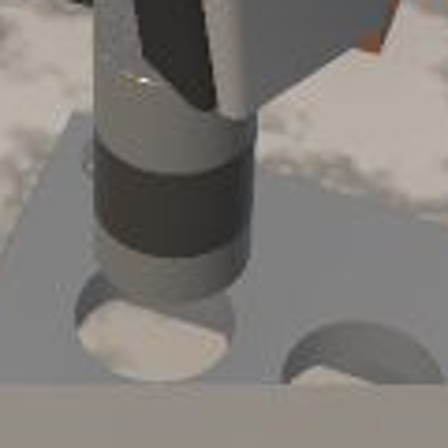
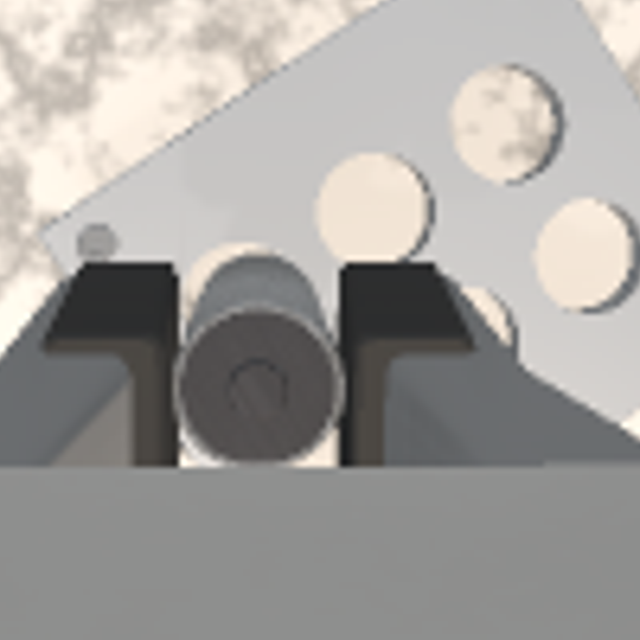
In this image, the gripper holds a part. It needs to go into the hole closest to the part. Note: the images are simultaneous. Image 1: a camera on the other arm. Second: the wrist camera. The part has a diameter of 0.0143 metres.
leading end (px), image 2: (258, 313)
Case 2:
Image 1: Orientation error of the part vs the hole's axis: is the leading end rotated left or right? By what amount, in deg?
right, 3 degrees
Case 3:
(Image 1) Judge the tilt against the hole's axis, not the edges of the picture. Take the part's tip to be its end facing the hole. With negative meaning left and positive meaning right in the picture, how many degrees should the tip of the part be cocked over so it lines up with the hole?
-3°
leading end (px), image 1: (171, 247)
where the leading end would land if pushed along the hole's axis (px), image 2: (251, 301)
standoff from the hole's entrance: 11.8 mm
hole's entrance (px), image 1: (154, 317)
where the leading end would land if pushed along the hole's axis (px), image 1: (164, 326)
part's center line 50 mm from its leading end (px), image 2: (258, 388)
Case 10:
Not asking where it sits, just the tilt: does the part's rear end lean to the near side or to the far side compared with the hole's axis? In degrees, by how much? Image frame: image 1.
far side, 3 degrees
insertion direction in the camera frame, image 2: [-0.07, -0.14, 0.99]
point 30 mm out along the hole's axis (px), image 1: (174, 107)
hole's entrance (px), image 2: (241, 302)
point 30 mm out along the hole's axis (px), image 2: (257, 335)
